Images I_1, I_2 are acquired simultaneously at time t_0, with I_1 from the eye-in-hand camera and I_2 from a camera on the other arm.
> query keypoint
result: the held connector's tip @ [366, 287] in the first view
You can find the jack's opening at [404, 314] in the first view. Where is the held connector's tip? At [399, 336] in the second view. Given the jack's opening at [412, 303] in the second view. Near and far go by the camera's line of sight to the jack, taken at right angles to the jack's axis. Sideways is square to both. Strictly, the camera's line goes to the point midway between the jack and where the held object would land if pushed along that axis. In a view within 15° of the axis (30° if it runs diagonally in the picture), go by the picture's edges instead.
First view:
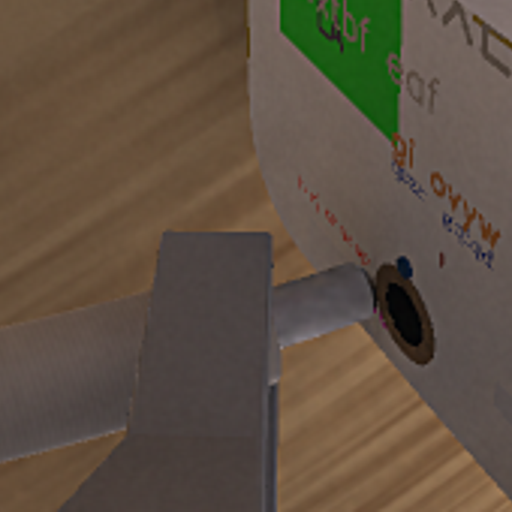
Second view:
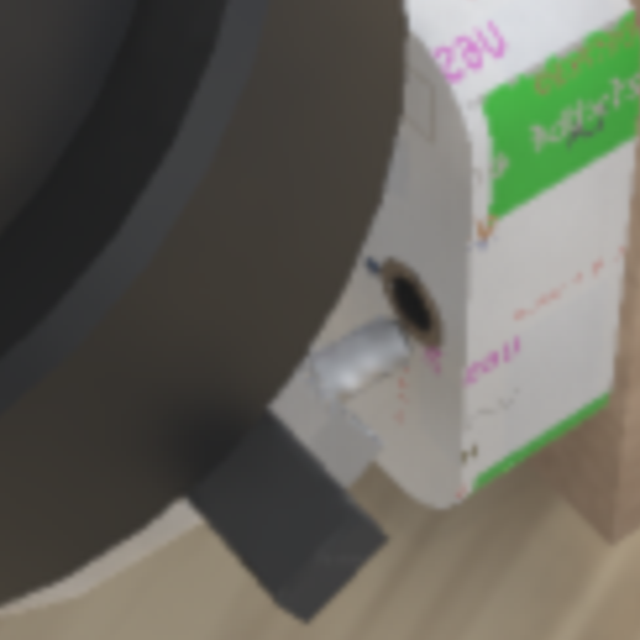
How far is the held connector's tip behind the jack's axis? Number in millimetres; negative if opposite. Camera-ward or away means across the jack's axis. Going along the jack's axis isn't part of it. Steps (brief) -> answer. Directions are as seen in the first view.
The first view: tip at [366, 287], jack at [404, 314]
The second view: tip at [399, 336], jack at [412, 303]
Let g be the gap along the axis, d the offset away from the first view's camera, and s the offset downward in the first view
s ≈ -3.5 mm
In the first view it looks 2.1 mm out along the axis: 0.92 g + 0.39 d + 0.01 s = 2.1
In the second view it looks 2.1 mm across the axis (down is positive): 0.99 d + 0.14 s = 2.1
Solving: g = 1.2 mm, d = 2.6 mm
Answer: 2.6
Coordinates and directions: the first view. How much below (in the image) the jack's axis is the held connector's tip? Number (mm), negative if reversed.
-3.5
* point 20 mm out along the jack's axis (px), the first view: [193, 394]
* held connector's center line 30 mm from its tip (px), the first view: [42, 384]
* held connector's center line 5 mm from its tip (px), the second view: [357, 360]
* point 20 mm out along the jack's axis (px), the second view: [244, 405]
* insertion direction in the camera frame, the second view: [0.81, -0.42, 0.42]
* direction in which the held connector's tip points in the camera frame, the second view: [0.83, -0.42, 0.38]
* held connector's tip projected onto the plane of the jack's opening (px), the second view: [409, 330]
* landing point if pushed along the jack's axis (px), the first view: [378, 283]
